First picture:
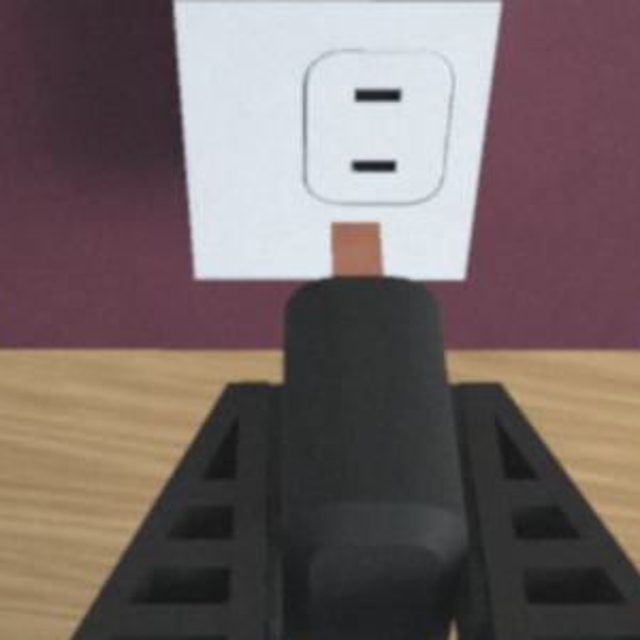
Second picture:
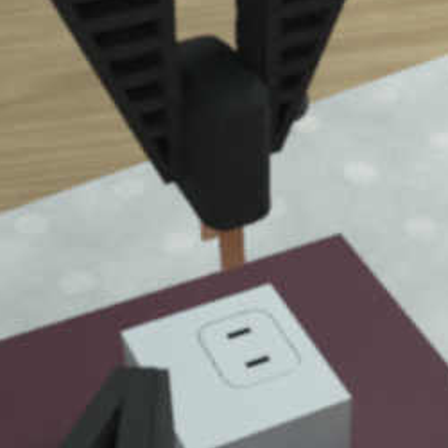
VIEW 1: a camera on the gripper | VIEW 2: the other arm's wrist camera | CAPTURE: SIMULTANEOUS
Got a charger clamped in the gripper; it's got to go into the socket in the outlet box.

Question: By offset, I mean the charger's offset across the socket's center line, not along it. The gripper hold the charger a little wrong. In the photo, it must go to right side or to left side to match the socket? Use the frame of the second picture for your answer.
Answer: Right side
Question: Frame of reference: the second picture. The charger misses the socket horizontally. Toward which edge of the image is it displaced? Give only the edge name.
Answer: left
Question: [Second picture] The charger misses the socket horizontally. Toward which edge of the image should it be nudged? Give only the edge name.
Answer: right
